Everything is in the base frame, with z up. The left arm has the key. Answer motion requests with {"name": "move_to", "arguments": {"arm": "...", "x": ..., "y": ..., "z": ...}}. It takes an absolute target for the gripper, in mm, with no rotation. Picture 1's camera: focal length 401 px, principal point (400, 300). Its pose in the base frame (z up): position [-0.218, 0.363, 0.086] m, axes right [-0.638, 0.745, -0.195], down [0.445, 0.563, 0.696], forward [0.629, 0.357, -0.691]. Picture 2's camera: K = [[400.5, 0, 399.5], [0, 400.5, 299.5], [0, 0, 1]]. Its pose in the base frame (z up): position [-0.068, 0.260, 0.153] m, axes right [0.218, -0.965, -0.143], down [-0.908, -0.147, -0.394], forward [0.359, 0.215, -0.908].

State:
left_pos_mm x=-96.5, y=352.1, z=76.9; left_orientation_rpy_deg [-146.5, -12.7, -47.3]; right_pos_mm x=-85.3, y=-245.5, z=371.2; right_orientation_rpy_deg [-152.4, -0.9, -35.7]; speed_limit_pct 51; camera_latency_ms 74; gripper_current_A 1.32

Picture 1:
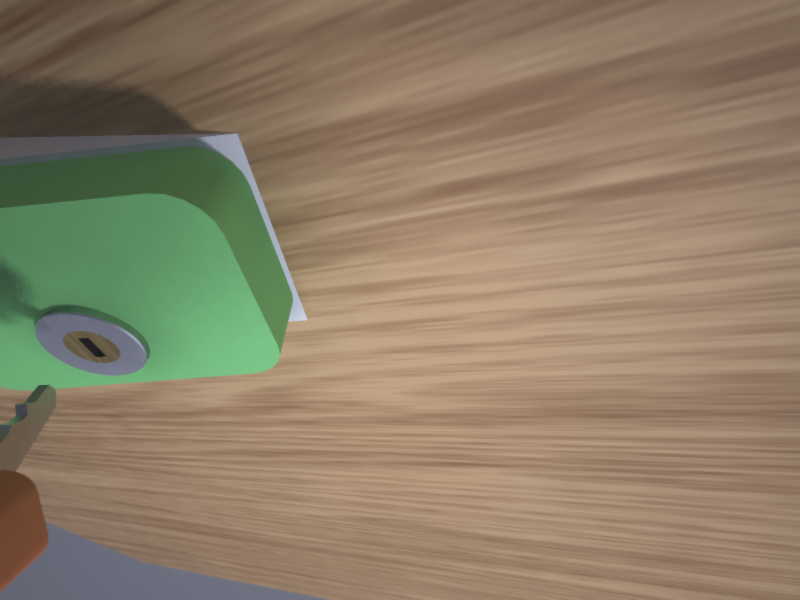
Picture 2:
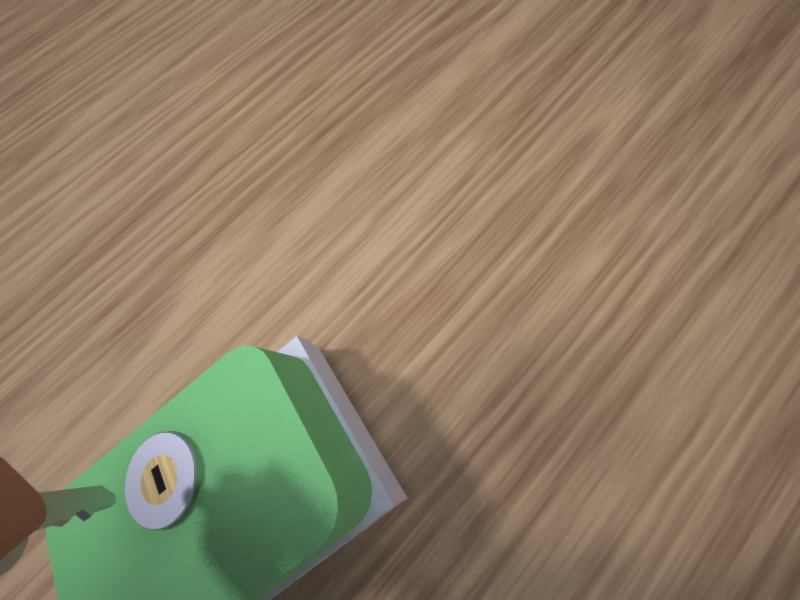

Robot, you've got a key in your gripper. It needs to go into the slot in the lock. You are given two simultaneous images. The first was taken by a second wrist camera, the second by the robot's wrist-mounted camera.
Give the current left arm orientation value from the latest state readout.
[-146.5, -12.7, -47.3]
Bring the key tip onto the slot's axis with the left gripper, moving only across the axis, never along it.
{"name": "move_to", "arguments": {"arm": "left", "x": -94.1, "y": 355.1, "z": 76.8}}
